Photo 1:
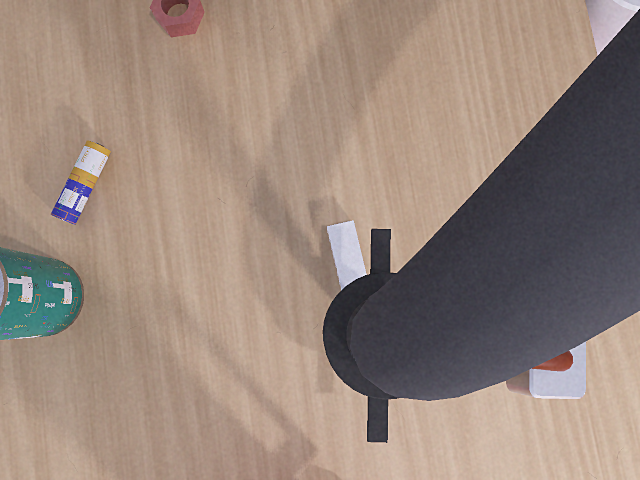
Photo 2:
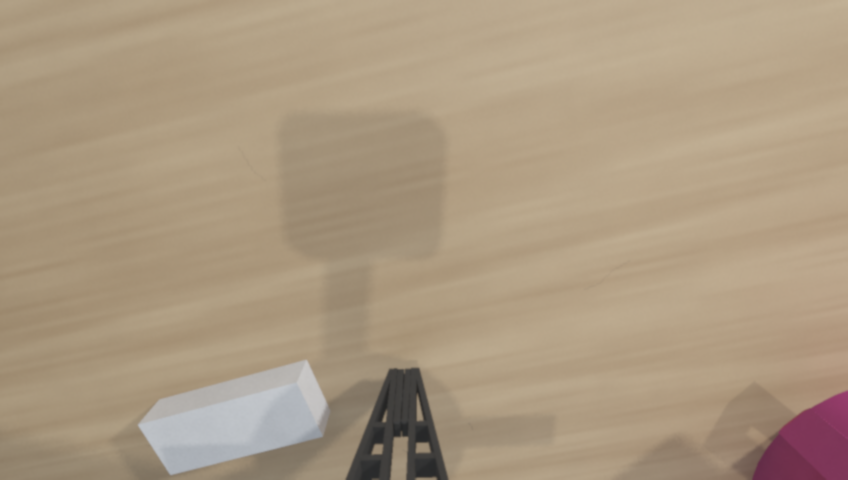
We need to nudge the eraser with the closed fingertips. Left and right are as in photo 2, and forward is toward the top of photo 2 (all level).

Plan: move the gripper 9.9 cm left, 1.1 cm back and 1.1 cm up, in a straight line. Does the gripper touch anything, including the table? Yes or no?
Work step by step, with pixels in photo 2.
Path of the gripper's tip: (404, 375) to (94, 426)
Height above the table: 0.7 cm to 1.8 cm
After 2.8 cm, a finger hits the eraser at (304, 401).
Answer: Yes
